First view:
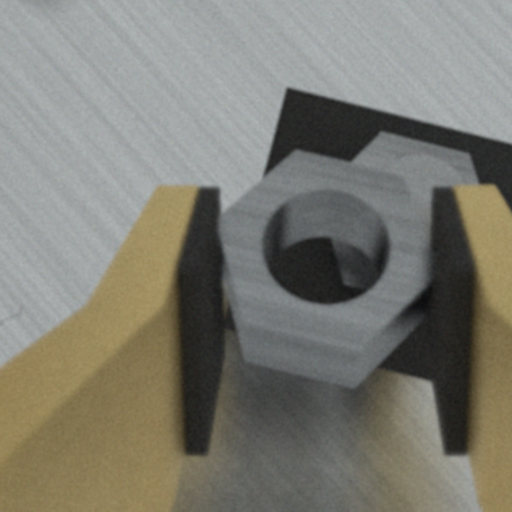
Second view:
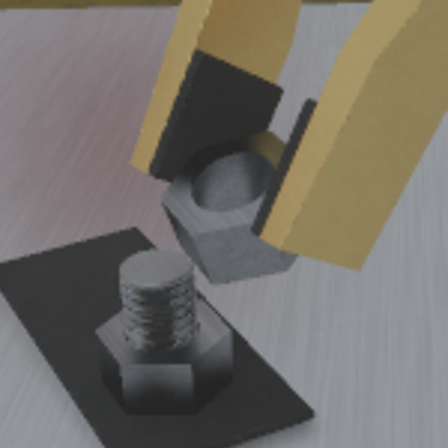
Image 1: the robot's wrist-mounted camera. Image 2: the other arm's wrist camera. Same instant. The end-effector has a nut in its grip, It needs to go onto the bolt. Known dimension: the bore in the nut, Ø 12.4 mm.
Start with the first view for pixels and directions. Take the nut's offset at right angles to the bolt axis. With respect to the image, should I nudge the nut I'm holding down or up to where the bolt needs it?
up
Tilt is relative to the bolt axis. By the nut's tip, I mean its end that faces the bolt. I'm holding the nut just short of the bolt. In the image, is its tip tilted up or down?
Down
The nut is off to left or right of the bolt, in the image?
Left
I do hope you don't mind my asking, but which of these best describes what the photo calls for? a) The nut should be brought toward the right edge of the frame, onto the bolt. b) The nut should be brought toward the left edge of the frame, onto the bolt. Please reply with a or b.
a
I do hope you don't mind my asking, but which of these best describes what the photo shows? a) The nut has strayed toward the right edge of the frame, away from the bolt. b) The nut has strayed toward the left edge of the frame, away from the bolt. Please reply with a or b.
b
